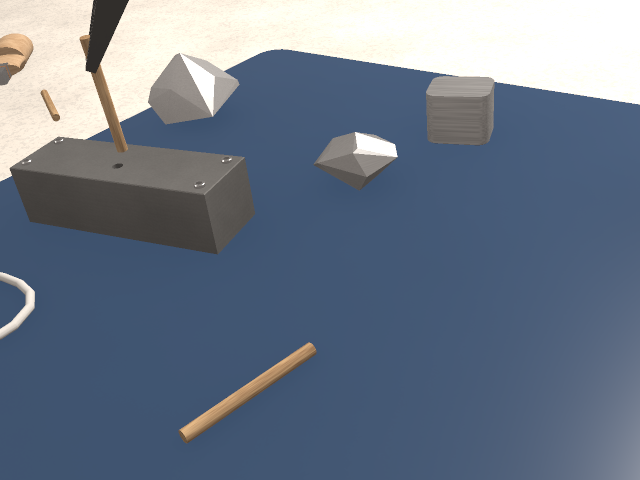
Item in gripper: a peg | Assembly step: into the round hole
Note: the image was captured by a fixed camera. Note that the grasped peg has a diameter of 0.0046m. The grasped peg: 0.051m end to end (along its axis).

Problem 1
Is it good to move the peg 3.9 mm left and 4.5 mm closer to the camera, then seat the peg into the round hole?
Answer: Not yet. Swing the peg's top 2.1 degrees right and 3.3 degrees farther from the camera, pivoting on its tip. Then make that move, and push it straight in.

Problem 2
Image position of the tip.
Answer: (122,149)

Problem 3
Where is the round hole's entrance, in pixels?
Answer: (117,166)

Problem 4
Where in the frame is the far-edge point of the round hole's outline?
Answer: (116,163)

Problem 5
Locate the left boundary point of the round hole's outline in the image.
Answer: (111,167)

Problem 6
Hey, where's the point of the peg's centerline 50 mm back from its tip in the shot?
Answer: (85,38)

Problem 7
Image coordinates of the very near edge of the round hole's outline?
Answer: (118,168)

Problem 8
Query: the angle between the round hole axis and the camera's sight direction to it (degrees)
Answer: 65.7 degrees

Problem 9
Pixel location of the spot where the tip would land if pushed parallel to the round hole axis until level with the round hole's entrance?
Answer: (125,159)
